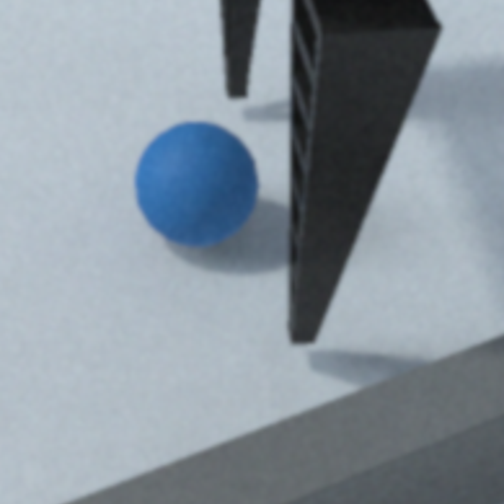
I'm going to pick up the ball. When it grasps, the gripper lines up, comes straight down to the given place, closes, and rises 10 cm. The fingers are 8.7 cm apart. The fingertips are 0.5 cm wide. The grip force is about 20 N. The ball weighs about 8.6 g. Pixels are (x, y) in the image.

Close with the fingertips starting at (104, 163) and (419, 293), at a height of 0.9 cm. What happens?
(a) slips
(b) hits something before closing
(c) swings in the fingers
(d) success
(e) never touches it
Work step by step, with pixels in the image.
Way in: clear.
The fingers overlap it by 2.1 cm from their tips.
Width at the pads: 2.9 cm
Once gripped, the pads press on it head-on.
Weight: about 8.6 g
Center of mass: (196, 184), 0.1 cm horizontally from the middle of where it's gripped
The pads can hold that.
Answer: d
